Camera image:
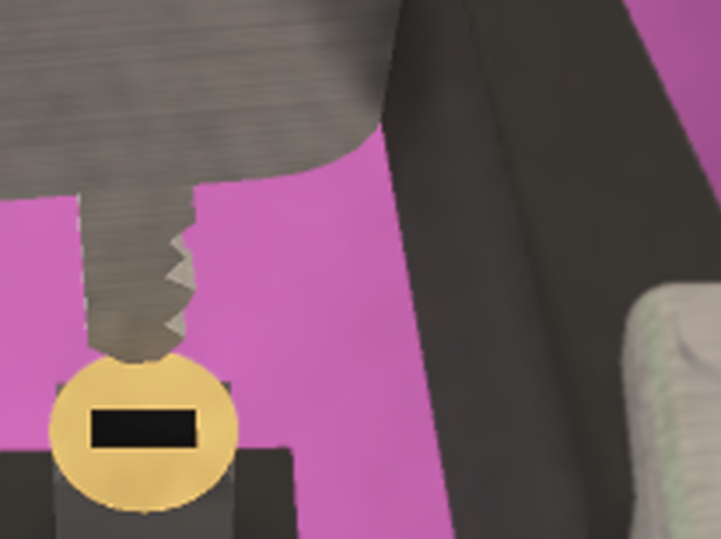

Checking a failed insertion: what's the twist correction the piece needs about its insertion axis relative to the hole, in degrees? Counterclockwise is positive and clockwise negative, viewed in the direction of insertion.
-5°
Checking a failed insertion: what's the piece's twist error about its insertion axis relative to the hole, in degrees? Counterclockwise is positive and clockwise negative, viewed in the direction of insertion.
5°
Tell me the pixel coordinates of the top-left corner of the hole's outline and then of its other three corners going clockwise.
(91, 410), (196, 409), (197, 447), (90, 449)
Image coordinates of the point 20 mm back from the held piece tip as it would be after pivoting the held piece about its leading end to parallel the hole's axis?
(140, 143)
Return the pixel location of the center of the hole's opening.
(143, 428)
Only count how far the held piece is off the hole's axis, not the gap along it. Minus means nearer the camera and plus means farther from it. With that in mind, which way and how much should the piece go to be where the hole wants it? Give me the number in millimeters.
+1.6 mm
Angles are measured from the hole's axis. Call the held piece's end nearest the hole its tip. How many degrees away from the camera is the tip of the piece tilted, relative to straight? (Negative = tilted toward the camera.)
9°
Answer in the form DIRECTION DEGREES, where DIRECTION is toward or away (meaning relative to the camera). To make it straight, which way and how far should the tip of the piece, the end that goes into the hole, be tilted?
toward 9
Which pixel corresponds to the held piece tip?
(141, 344)
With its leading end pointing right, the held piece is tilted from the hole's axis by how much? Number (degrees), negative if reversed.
0
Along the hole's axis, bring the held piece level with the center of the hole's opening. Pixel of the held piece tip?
(141, 449)
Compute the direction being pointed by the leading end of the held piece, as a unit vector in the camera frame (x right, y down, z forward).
[-0.02, 0.54, 0.84]
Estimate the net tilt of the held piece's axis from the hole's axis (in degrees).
9
